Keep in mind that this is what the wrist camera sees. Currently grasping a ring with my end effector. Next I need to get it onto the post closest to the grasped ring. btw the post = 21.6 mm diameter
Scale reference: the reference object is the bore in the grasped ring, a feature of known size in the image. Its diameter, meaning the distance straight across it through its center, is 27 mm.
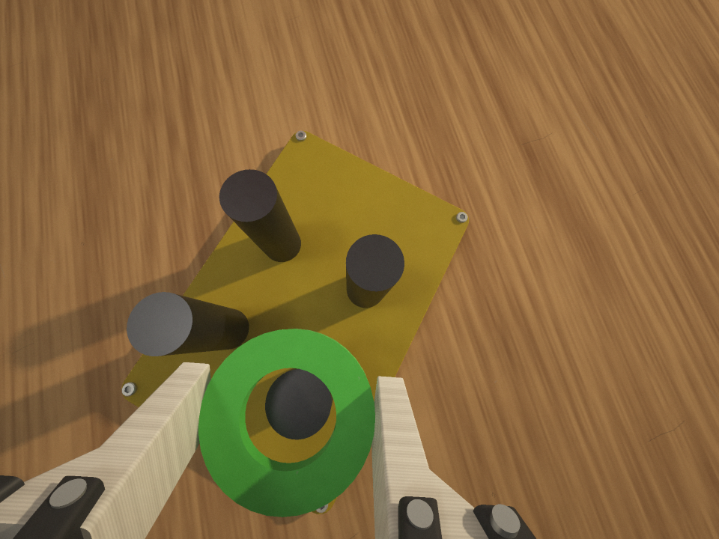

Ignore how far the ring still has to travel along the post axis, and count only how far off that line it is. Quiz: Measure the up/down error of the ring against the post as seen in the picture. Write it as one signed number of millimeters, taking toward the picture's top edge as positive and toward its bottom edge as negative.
-1 mm
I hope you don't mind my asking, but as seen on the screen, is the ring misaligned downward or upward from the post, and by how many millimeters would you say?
Downward, 1 mm
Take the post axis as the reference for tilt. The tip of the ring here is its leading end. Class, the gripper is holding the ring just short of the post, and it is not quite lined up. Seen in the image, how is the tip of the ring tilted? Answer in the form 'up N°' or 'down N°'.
up 3°
